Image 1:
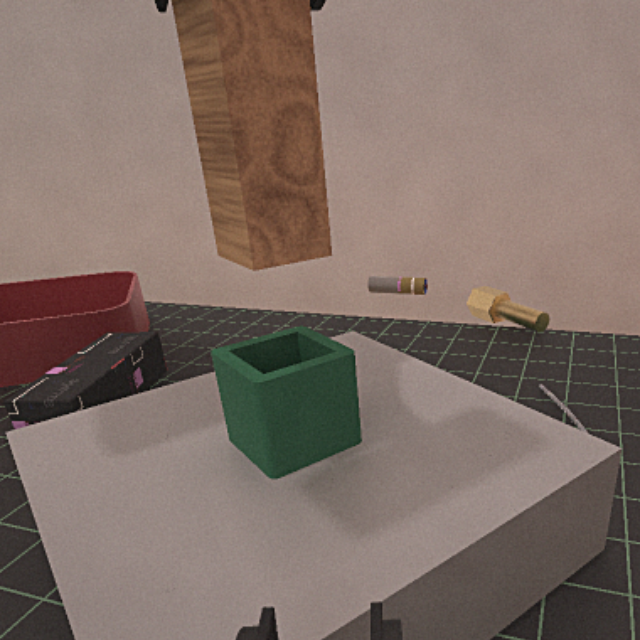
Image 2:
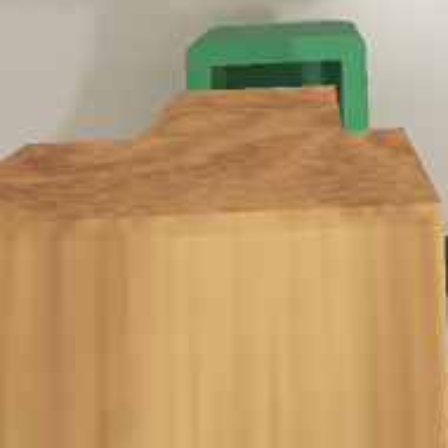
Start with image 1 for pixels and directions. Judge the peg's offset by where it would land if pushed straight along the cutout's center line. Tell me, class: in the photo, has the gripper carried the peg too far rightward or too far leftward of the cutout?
It has carried it too far rightward.

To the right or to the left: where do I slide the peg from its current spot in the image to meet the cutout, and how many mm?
To the left, 2 mm

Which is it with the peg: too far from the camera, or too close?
Too far from the camera, 1 mm.
